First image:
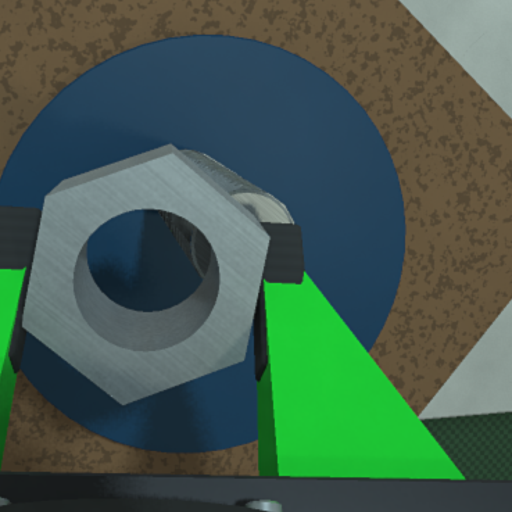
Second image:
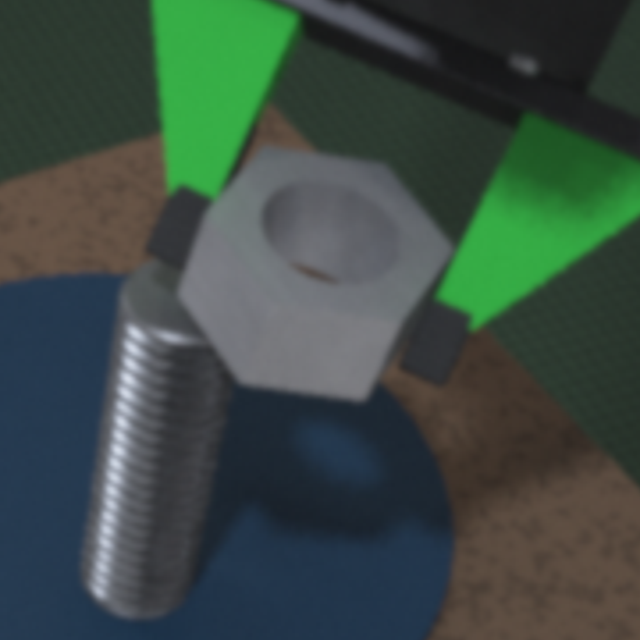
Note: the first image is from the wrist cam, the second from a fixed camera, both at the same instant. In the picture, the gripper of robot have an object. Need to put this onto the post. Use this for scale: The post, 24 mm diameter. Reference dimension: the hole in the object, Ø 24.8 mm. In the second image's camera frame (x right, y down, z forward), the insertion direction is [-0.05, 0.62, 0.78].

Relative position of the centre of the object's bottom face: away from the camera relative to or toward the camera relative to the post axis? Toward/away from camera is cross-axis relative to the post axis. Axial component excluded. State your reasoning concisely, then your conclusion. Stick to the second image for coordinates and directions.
The second image: leading end at (296, 313), post at (185, 296)
The first image: leading end at (149, 251), post at (244, 243)
Let g be the gap along the axis, d the offset away from the second image's camera, and s the offset to the right in the second image
s ≈ 20.4 mm
In the second image it looks 0.2 mm out along the axis: 0.75 g + 0.66 d - 0.02 s = 0.2
In the first image it looks 14.5 mm across the axis (down is positive): 0.59 d + 0.8 s = 14.5
Solving: g = 3.5 mm, d = -3.1 mm
Final answer: toward
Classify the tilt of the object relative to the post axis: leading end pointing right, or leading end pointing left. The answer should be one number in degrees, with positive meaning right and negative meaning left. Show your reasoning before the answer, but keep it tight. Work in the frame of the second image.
Leading end at (296, 313)
20 mm back along its center line: (330, 233)
If it were straight, that would be at (316, 227)
The difference has a component of 14.3 px right
At about 5.84 px/mm, that's 14.3 / 5.84 = 2.4 mm
Its tail end leans asin(2.4 / 20) = 7° that way, so its leading end points left
Final answer: -7
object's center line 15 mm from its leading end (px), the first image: (148, 272)
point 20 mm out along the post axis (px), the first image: (271, 269)
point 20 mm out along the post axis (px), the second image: (199, 211)
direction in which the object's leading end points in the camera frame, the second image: [-0.16, 0.56, 0.81]
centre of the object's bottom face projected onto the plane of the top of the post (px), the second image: (293, 328)
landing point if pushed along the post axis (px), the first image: (147, 247)
